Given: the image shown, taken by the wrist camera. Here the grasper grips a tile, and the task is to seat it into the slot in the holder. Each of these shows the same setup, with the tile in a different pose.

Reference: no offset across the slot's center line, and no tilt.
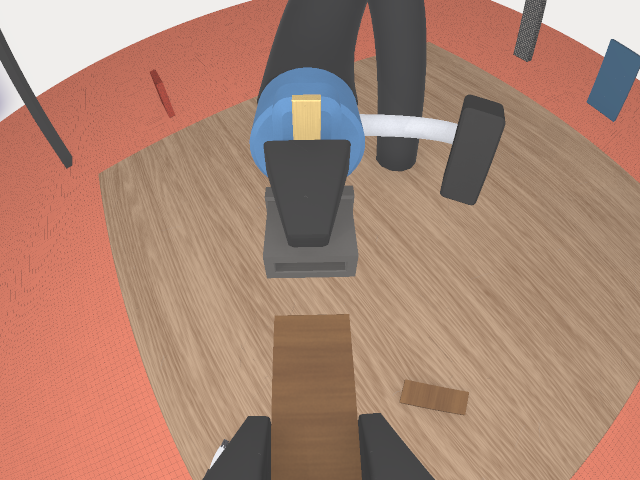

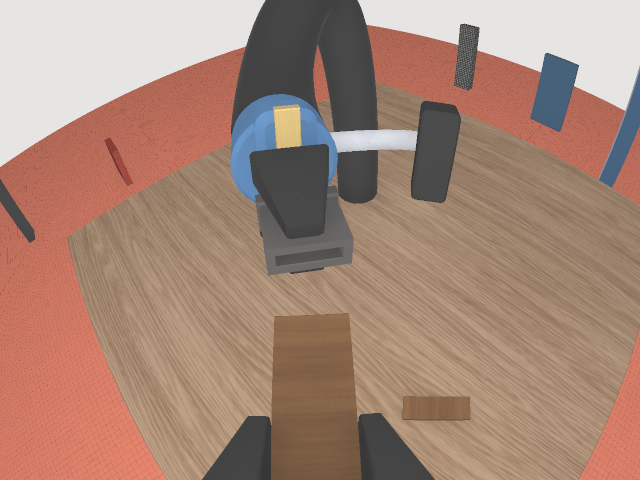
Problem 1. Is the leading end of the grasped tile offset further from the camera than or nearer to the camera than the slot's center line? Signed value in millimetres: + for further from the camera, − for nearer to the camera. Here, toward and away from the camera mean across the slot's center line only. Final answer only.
1.7
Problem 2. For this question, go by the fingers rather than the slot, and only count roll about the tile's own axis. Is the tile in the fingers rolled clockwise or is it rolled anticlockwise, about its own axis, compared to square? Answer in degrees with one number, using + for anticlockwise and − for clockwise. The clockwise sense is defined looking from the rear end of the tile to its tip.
3
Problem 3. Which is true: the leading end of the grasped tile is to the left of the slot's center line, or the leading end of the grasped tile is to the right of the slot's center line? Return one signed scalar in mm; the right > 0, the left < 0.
-4.8
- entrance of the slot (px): (310, 257)

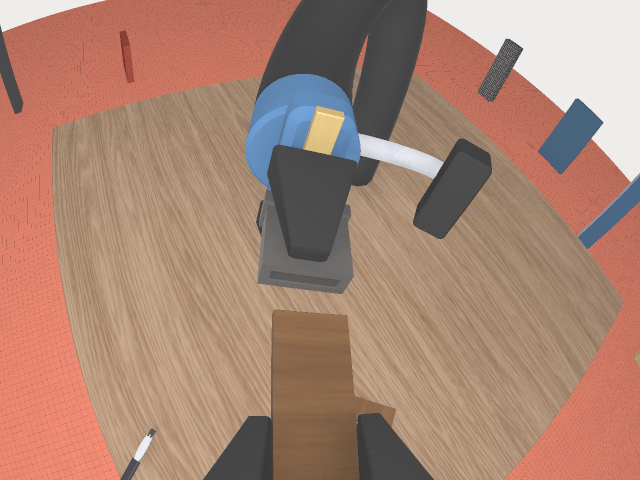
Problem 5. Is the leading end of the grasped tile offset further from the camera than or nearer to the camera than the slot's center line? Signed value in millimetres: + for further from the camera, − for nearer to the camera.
-6.5
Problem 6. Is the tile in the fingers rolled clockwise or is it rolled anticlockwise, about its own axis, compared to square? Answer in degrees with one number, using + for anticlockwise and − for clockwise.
-15
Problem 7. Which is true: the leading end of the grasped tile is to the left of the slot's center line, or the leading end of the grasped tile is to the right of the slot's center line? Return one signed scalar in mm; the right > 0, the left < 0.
1.7
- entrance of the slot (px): (304, 280)

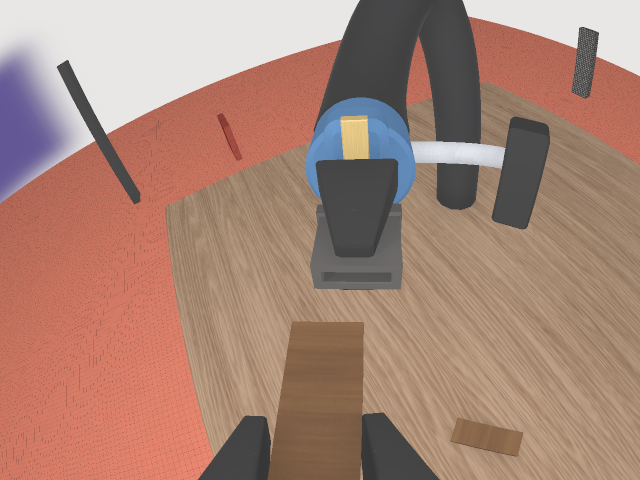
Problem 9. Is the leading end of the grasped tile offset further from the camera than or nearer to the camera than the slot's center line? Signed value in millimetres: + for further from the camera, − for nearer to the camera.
3.4
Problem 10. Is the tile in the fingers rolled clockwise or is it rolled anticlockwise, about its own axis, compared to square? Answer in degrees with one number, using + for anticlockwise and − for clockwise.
6
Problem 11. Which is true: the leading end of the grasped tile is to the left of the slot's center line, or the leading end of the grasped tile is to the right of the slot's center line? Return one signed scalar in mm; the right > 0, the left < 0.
-9.3
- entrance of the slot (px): (356, 278)

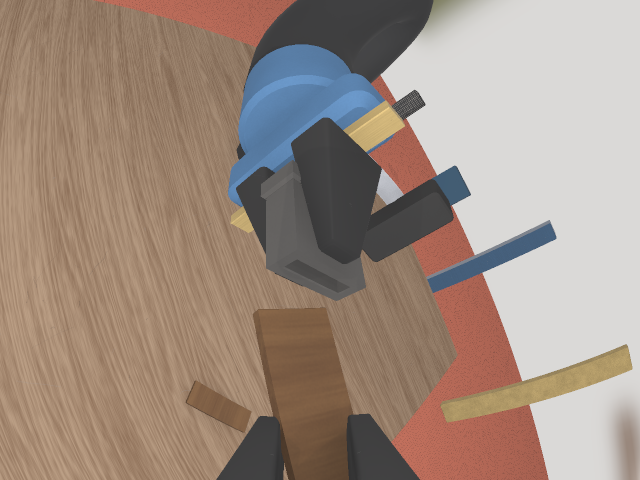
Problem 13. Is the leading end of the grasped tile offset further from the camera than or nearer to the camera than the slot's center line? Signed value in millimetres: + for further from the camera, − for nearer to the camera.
2.4
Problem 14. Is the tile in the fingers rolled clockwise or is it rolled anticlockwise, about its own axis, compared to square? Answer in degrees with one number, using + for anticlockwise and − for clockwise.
-33
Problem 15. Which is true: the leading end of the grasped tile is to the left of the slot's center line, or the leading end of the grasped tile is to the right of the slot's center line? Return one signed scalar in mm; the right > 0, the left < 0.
-10.4
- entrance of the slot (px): (319, 278)

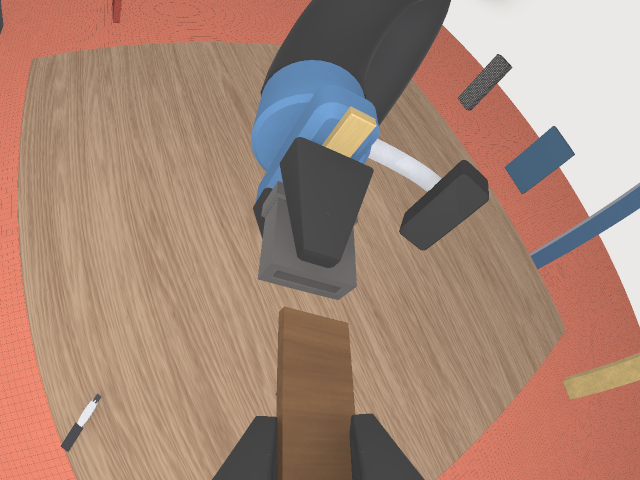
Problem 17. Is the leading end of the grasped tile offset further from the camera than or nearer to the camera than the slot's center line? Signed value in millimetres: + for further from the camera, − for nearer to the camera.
-3.6
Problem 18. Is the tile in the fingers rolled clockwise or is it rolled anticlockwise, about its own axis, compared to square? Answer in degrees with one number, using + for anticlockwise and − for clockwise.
-31
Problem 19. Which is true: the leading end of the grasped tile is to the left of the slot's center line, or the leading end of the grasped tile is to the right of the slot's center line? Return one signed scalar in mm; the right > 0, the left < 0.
2.9
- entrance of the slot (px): (307, 283)
